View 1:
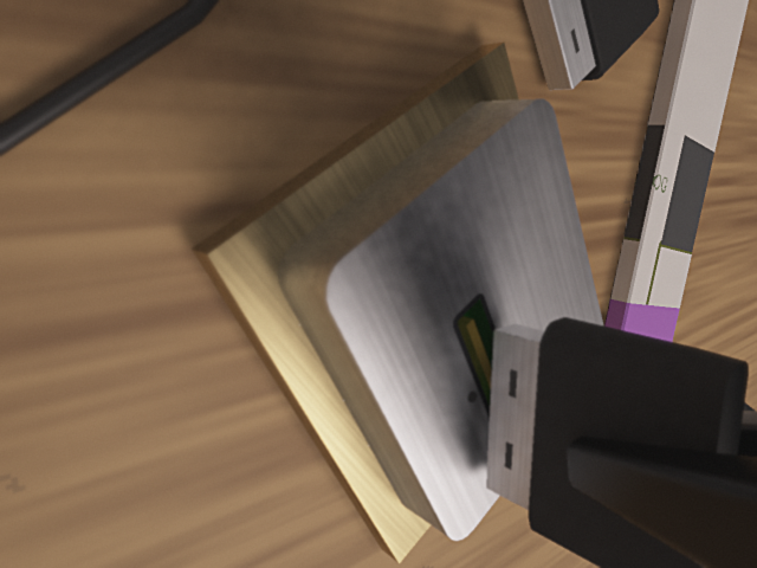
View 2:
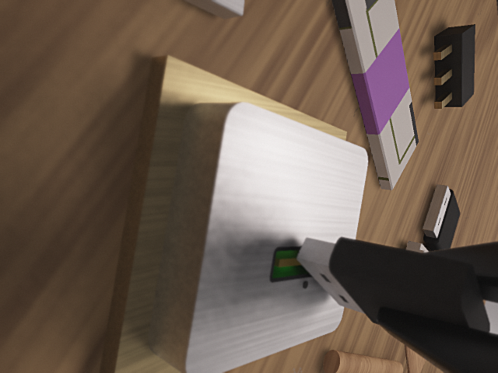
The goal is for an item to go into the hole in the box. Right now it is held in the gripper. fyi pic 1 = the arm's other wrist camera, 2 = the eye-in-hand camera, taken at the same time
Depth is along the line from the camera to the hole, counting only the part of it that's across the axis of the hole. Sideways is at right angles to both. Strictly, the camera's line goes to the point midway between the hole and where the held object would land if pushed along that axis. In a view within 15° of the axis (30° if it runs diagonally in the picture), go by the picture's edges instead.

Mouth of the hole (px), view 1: [492, 373]
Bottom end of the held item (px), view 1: [499, 406]
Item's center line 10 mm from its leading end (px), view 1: [549, 426]
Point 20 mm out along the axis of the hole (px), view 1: [595, 413]
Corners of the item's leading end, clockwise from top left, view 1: [493, 329], [514, 322], [505, 476], [485, 488]
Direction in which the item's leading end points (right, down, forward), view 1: [-0.67, -0.16, 0.73]
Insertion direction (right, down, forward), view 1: [-0.65, -0.18, 0.74]
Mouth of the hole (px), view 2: [308, 261]
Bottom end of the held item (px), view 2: [323, 273]
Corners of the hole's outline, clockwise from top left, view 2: [276, 251], [338, 248], [334, 270], [271, 278]
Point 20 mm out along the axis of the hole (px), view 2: [383, 284]
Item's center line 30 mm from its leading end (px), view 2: [446, 308]
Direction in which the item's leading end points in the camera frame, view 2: [-0.75, -0.09, 0.66]
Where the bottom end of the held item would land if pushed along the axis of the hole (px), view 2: [316, 271]
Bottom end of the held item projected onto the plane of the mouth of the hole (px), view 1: [489, 402]
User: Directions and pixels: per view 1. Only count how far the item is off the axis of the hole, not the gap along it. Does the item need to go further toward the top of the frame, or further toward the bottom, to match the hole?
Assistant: Further toward the top
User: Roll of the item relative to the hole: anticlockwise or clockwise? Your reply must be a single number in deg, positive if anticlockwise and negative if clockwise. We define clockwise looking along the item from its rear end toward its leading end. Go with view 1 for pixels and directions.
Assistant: -29.7
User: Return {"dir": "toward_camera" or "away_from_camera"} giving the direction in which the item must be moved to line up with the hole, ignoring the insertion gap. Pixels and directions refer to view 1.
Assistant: {"dir": "toward_camera"}
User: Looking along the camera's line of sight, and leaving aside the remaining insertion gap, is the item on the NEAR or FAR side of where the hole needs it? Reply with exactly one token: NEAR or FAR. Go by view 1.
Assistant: FAR
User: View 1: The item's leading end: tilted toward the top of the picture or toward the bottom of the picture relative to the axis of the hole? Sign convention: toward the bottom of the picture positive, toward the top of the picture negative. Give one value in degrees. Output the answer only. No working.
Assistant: 1.8
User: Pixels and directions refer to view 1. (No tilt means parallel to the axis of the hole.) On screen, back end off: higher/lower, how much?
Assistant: Higher, 1.8°
